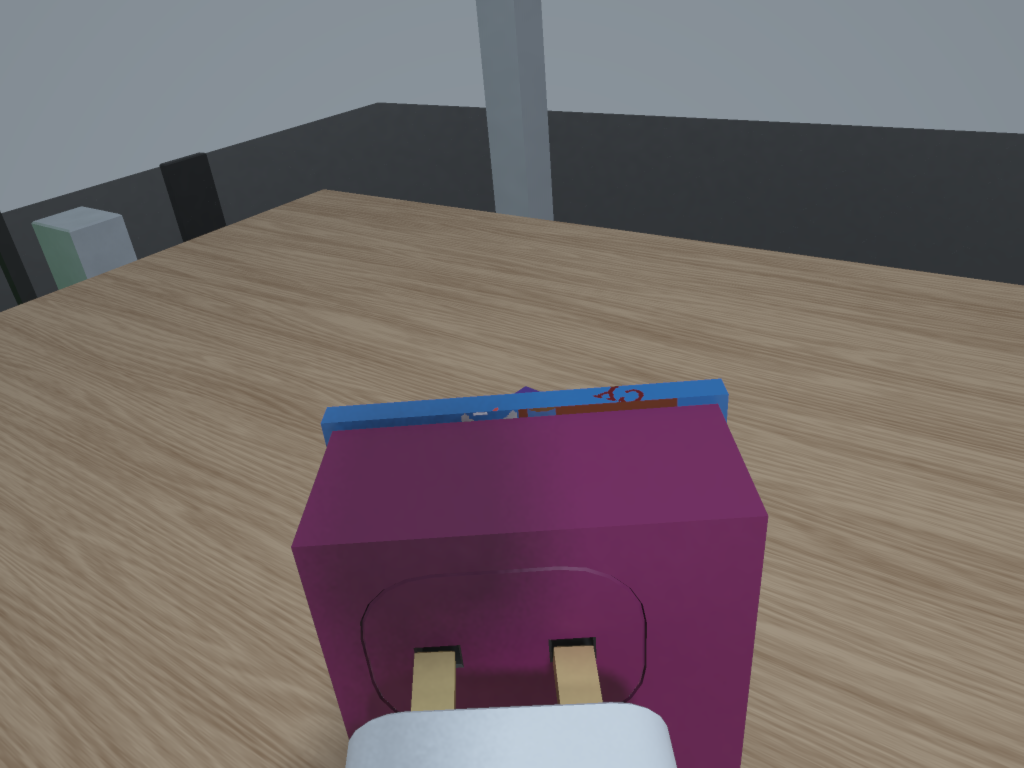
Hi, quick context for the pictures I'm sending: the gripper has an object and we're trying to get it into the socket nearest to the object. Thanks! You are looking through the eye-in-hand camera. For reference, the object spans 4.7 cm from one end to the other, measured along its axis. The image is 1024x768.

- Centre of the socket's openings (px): (505, 653)
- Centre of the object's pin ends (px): (504, 654)
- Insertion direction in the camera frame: [0.00, -0.50, 0.86]
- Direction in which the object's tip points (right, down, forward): [-0.05, -0.56, 0.83]
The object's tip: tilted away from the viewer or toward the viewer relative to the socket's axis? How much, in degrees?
4 degrees toward
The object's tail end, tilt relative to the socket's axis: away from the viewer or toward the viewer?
Away
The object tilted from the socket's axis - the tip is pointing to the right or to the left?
Left
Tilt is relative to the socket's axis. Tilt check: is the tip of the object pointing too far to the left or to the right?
left
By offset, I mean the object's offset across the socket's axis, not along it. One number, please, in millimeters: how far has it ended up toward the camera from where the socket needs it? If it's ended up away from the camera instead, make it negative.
+2.1 mm
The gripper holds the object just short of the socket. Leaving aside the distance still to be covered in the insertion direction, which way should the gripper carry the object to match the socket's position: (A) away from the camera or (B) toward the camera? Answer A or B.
A
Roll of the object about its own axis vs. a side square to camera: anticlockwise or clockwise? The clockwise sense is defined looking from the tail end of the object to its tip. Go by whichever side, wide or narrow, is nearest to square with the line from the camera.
Clockwise
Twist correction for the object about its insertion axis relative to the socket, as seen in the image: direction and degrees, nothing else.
counterclockwise 5°
